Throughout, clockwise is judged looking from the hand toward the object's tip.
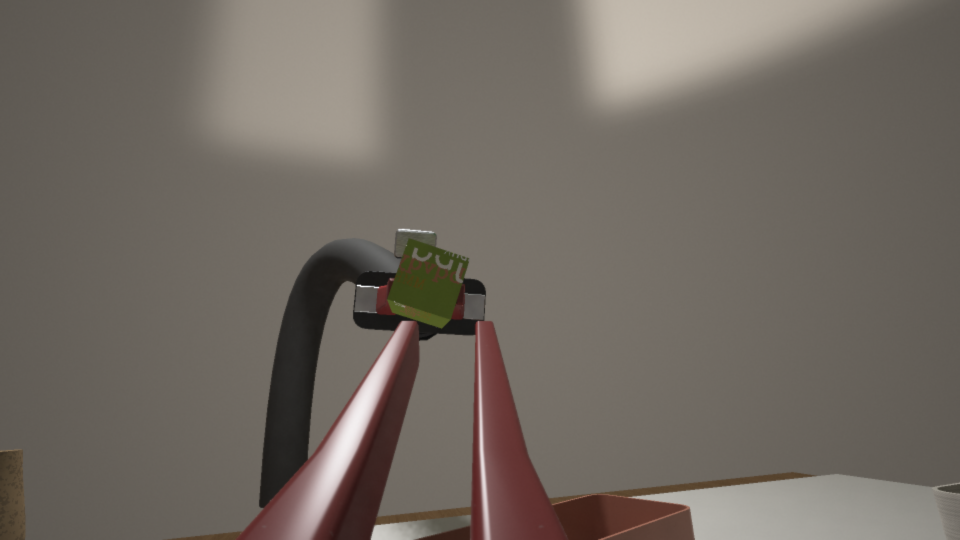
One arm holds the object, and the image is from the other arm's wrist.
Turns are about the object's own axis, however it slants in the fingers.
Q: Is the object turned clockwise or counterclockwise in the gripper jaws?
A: counterclockwise

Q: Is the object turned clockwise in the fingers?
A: no
